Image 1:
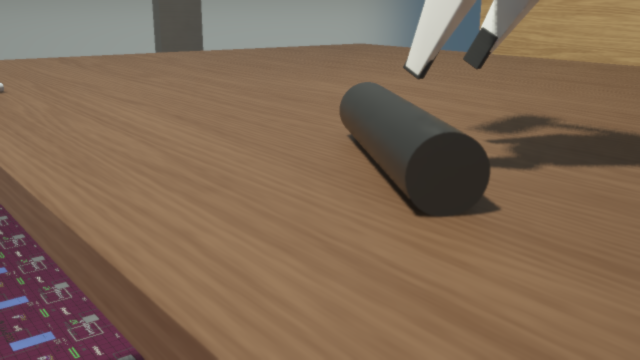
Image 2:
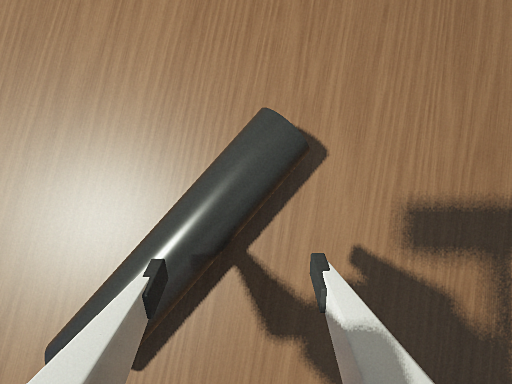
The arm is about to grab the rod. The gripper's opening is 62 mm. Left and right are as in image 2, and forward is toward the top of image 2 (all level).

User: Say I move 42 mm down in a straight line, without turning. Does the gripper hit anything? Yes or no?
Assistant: Yes
